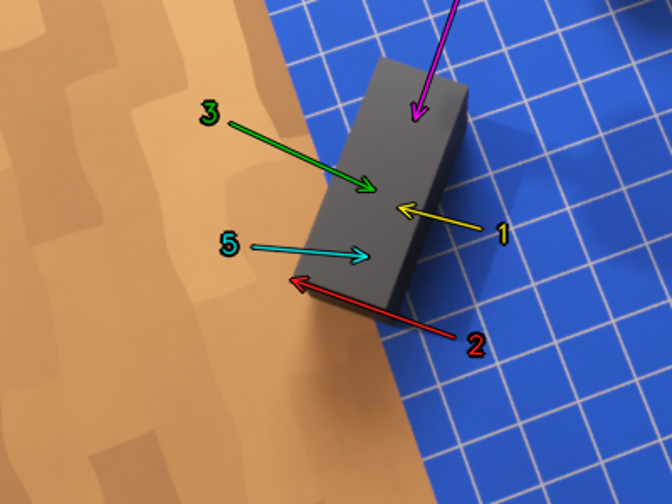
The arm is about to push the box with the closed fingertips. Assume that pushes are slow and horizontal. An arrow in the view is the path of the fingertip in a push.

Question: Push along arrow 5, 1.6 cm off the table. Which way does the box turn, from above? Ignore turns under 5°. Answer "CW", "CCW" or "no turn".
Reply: CCW
